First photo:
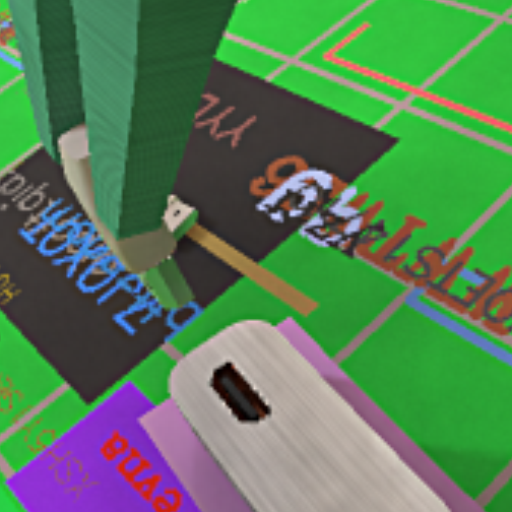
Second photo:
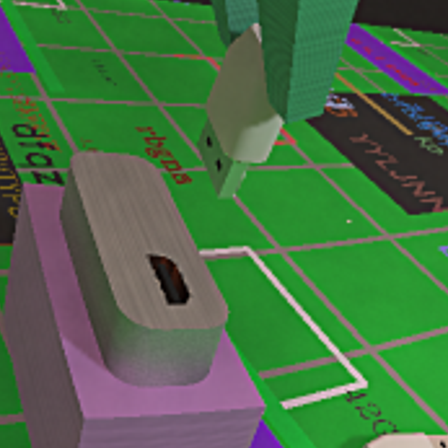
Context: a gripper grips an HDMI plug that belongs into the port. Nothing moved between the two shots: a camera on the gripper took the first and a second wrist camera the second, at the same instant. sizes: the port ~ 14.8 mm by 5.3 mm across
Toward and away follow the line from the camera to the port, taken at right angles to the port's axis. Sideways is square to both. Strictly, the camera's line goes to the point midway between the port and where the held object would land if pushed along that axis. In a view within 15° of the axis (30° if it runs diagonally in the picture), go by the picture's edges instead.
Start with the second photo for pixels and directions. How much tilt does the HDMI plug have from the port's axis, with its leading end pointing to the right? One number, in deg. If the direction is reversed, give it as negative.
-4
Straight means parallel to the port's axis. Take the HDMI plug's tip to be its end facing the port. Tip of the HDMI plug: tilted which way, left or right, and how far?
4° to the left
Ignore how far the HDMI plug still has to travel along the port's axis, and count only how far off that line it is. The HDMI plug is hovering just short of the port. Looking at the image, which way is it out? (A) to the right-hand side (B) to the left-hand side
A
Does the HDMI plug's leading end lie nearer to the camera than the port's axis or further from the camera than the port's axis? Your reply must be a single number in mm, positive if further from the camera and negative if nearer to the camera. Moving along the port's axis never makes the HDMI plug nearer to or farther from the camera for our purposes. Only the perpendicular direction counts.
-1.9
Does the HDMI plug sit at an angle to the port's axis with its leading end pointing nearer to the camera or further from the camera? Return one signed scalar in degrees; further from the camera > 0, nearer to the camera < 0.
+8
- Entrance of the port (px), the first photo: (237, 394)
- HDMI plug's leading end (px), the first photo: (165, 287)
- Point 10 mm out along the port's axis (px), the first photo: (218, 359)
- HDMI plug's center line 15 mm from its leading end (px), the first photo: (121, 212)
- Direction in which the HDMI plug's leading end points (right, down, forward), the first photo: [0.37, 0.80, 0.46]
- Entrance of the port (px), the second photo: (170, 279)
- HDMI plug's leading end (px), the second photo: (217, 172)
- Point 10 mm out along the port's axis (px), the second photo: (181, 238)
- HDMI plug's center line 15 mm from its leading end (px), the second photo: (246, 105)
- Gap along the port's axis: 27.1 mm
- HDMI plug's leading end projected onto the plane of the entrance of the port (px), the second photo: (182, 288)
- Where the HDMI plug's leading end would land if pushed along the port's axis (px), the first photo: (221, 389)
